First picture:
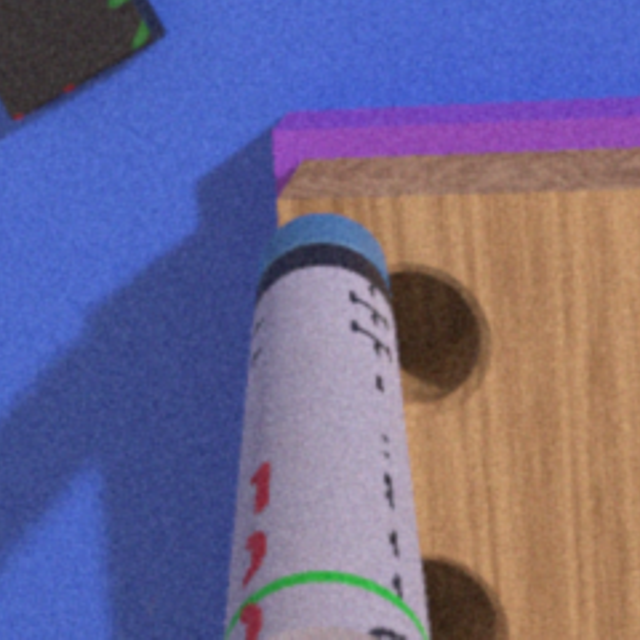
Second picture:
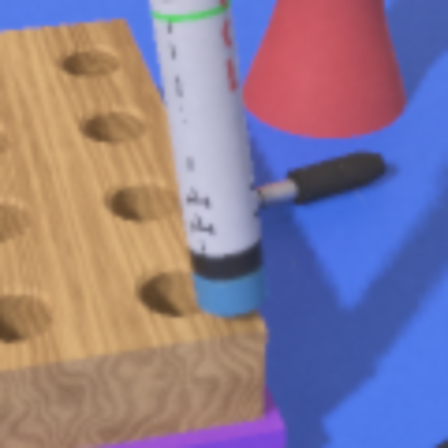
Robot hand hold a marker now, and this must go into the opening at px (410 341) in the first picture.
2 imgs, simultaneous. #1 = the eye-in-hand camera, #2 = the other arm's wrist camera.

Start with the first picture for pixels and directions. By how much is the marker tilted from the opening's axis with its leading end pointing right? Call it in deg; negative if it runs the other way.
-8.7
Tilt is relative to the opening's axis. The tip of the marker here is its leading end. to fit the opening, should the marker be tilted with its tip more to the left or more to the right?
right
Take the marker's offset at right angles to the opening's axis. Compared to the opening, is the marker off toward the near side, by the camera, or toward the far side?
Toward the near side, 7 mm.
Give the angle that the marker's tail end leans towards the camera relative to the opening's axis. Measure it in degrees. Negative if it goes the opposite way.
-8.4
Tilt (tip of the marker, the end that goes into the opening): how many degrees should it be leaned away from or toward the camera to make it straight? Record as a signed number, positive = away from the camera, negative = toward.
8.4°
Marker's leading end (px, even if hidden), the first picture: (322, 268)
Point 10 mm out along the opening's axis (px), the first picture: (406, 369)
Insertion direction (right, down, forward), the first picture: [0.20, -0.08, 0.98]
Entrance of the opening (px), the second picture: (178, 288)
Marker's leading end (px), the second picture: (232, 300)
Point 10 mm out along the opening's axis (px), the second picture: (177, 253)
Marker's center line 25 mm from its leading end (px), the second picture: (218, 199)
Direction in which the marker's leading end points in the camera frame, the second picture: [0.14, 0.89, 0.44]
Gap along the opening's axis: 3 mm
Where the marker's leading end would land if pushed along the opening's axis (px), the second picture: (232, 309)
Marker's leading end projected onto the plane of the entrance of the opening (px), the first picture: (324, 263)
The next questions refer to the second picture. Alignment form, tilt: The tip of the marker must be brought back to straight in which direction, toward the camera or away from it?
The tip must be brought back 8.8° away from the camera.
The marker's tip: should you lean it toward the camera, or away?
away
